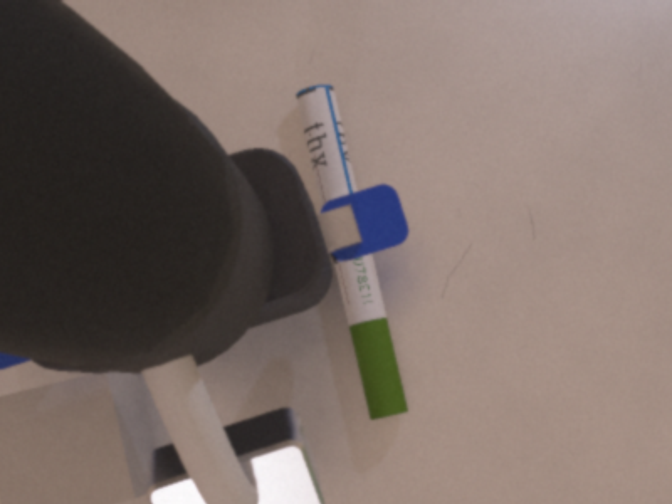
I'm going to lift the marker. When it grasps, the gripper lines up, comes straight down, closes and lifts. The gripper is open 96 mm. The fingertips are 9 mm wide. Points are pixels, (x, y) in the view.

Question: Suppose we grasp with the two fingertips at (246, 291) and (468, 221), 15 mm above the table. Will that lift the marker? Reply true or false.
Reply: false
